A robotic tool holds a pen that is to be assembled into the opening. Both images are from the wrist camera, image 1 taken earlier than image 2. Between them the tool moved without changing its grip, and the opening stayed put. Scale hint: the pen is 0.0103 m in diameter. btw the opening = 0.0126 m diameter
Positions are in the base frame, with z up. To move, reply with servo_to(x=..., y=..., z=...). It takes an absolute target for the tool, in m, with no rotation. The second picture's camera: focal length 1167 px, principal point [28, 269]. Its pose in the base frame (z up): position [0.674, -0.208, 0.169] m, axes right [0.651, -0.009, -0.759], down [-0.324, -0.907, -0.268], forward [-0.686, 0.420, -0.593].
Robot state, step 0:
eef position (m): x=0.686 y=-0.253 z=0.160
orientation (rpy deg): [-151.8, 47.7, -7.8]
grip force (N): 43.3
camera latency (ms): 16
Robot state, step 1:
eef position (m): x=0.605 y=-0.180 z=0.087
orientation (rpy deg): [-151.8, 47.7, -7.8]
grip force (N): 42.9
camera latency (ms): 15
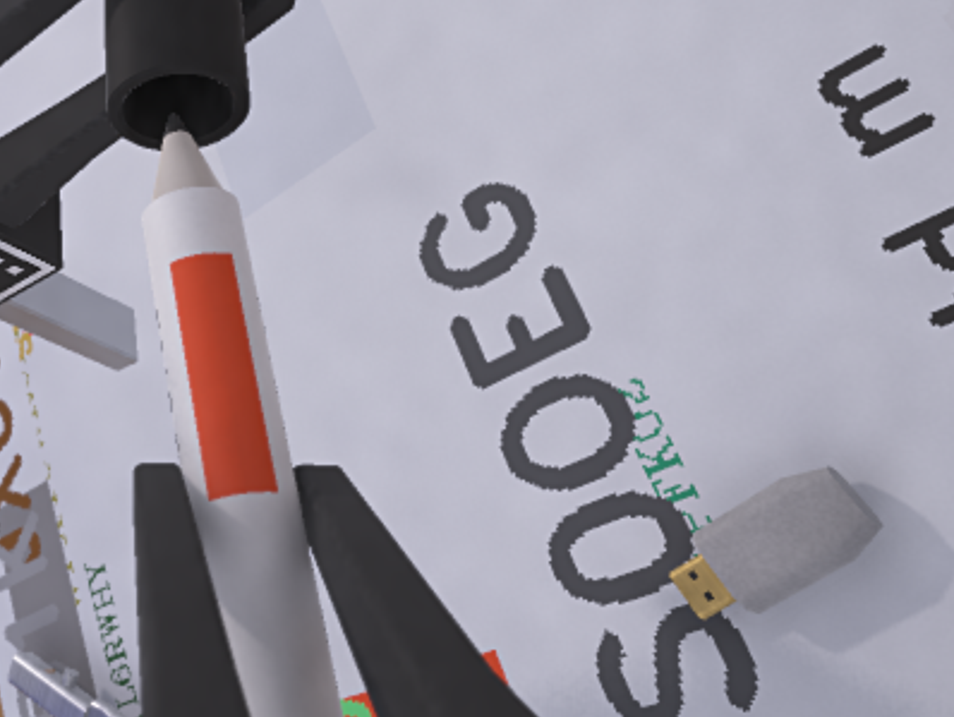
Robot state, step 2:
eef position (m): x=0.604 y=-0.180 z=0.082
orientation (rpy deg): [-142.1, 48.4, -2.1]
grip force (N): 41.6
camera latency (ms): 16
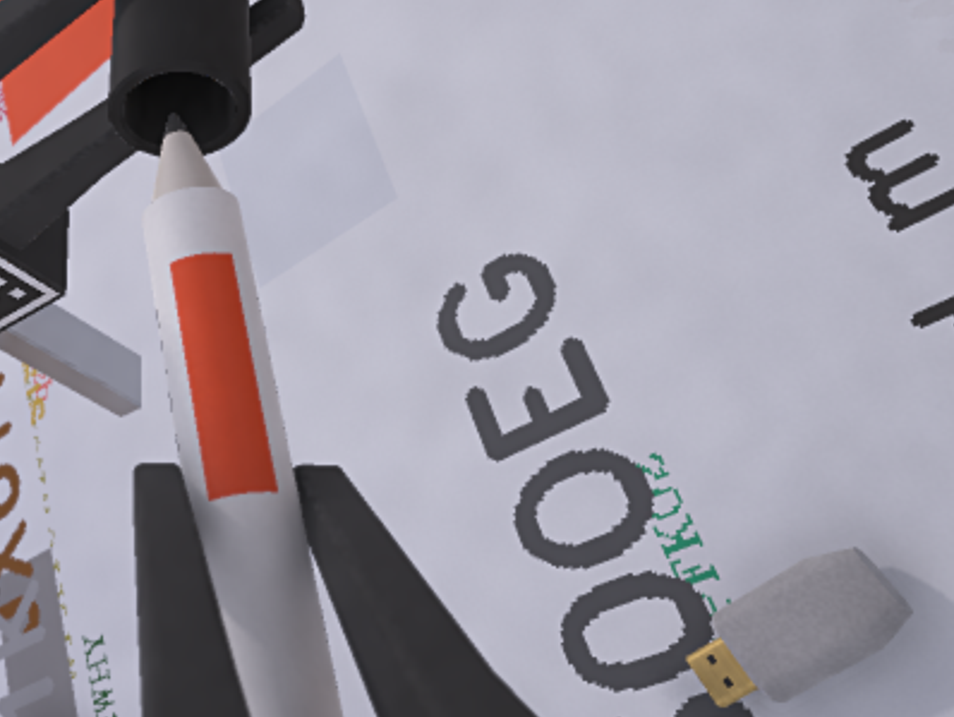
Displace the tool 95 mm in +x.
servo_to(x=0.699, y=-0.180, z=0.082)
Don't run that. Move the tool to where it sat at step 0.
servo_to(x=0.686, y=-0.253, z=0.160)
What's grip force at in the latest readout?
41.6 N
